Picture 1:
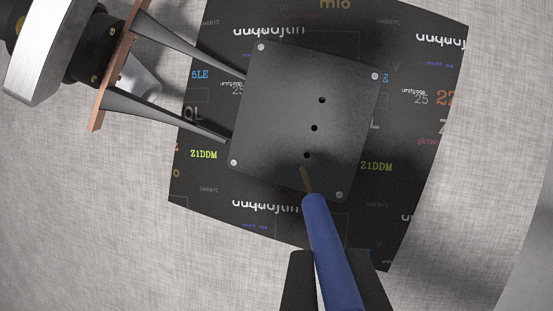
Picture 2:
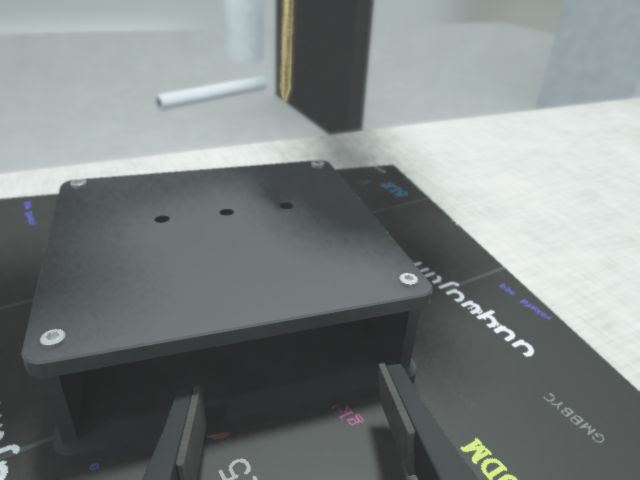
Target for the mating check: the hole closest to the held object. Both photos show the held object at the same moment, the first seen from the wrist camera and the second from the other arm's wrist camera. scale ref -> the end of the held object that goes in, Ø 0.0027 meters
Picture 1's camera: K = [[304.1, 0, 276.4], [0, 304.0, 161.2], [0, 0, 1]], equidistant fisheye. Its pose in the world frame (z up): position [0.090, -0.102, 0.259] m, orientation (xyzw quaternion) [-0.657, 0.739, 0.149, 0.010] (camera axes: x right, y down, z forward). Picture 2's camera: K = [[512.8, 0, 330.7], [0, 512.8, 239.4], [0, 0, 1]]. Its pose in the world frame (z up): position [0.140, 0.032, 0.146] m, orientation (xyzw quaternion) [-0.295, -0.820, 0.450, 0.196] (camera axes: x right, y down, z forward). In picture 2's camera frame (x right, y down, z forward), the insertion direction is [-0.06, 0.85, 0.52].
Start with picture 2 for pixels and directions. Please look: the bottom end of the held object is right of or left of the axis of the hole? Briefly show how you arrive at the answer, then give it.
Tip at [284, 104], hole at [286, 205]
Gap along the axis ≈ 30.5 mm
Pushed straight in, it lands at [283, 205]
Its miss has a component of 3.0 px left
Scale that way ≈ 3.36 px/mm
Offset = 3.0 / 3.36 = 0.9 mm
So: Left

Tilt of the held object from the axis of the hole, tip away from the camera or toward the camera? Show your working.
If it were straight, the held object would be seen about 73° from end-on
It's seen about 91° from end-on
Its tail end leans 91 - 73 = 18° away from the camera, so its tip points toward the camera
So: Toward
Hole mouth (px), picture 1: [306, 155]
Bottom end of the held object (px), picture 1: [301, 165]
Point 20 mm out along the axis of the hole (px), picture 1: [302, 162]
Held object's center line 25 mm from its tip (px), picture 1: [308, 186]
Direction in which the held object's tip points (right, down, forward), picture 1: [-0.05, -0.37, 0.93]
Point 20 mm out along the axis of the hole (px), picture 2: [287, 142]
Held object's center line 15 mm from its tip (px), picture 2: [286, 44]
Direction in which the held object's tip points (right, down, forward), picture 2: [-0.06, 0.97, 0.24]
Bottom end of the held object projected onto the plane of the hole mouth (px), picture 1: [307, 154]
